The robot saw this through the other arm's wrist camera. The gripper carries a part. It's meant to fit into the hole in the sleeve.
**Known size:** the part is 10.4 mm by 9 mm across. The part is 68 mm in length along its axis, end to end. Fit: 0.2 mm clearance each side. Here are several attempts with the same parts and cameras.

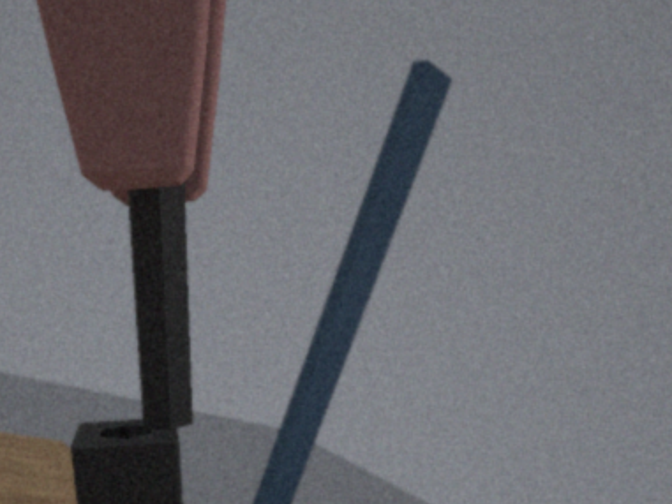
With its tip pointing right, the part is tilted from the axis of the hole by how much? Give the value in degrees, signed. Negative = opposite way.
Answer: -0.5

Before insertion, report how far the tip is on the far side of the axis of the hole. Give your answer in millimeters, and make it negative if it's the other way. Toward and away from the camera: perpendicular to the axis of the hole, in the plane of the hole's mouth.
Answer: +3.4

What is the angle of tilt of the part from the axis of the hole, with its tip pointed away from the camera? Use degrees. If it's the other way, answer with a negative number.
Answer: +6.3

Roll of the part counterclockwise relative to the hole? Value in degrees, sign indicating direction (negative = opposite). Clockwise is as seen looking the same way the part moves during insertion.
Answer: +4.8

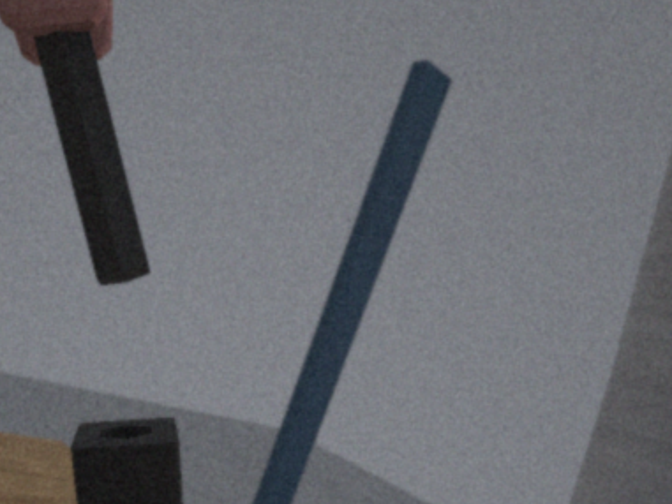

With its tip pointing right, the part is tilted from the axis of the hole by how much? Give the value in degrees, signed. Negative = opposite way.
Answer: +10.0

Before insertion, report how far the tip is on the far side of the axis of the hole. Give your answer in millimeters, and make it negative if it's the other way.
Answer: -0.8

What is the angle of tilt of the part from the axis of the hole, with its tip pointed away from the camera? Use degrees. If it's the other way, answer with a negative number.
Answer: -13.9

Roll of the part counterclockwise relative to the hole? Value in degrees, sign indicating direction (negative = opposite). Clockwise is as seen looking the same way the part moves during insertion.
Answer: -3.0

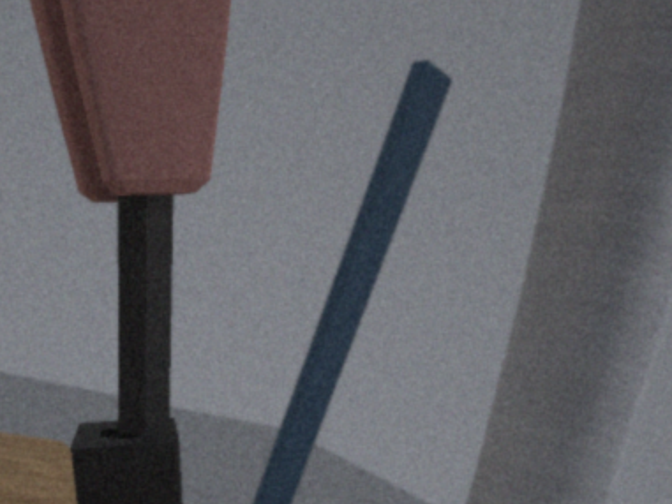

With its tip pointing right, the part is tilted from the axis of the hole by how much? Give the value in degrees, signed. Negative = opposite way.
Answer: -4.6

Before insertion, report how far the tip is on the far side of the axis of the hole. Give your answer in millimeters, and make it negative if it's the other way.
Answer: -2.1

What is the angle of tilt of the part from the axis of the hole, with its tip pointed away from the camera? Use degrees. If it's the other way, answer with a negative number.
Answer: -1.7

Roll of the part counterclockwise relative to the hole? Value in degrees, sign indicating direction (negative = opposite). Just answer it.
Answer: +2.7

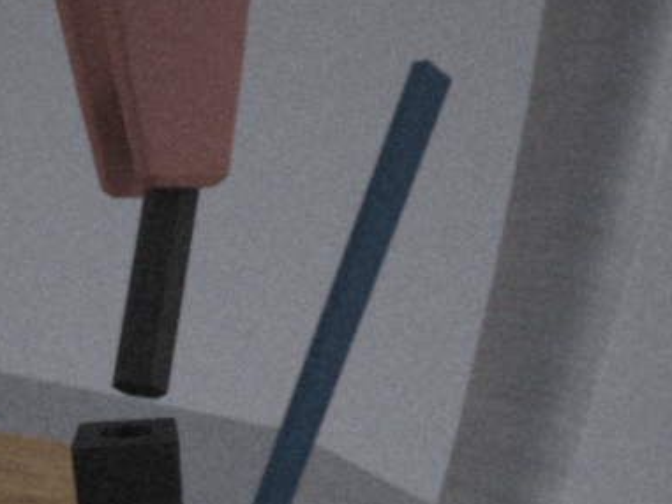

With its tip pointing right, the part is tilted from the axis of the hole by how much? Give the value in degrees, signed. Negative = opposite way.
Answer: -13.4

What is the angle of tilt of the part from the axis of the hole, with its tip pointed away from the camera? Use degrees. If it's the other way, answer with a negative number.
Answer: -25.8

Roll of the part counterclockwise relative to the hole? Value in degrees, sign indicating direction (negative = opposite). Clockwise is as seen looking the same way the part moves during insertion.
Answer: +19.8

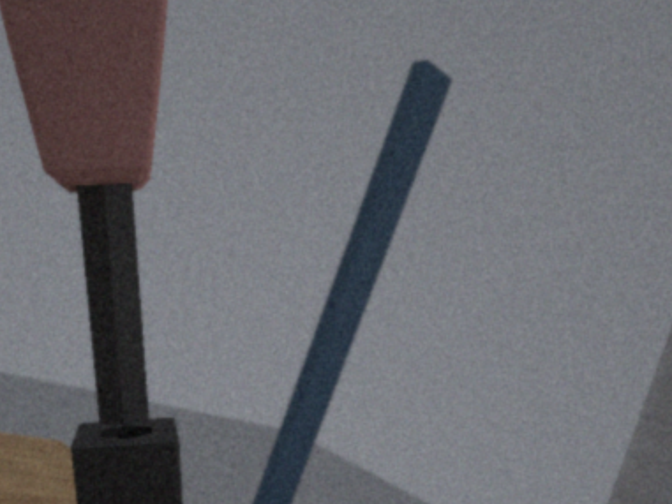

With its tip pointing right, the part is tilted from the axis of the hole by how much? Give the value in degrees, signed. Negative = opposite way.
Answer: 0.0

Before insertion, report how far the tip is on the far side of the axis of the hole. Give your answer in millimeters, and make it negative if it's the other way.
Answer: +0.1

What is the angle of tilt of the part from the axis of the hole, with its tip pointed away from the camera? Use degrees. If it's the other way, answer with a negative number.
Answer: -0.2

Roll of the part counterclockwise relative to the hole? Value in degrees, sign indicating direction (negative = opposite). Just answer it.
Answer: 0.0
